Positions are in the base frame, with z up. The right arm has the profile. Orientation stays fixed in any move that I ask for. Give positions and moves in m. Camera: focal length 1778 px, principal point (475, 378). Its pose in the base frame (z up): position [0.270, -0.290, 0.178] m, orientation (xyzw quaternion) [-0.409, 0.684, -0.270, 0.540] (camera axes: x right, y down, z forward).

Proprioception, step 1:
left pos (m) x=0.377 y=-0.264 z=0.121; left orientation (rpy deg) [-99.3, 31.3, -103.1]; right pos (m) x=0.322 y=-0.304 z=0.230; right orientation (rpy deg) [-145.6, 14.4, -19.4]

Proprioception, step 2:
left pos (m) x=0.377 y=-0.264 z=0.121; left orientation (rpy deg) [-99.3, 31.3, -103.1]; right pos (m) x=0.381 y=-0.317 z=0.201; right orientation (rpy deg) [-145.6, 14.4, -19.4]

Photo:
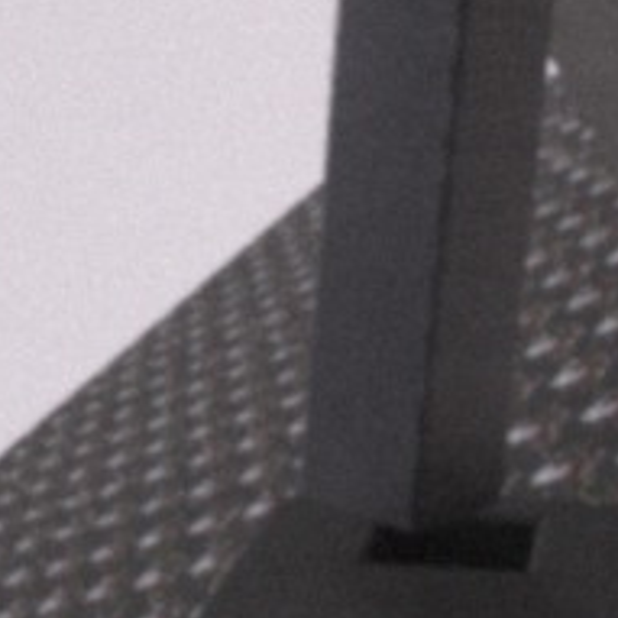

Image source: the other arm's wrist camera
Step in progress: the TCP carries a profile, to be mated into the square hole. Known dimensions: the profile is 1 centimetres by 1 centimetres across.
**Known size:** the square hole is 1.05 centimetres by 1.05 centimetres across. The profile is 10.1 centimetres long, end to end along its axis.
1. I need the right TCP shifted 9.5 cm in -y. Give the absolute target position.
x=0.381 y=-0.412 z=0.201
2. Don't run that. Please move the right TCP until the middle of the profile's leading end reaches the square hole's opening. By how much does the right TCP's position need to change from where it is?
x=0.000 y=-0.001 z=-0.005
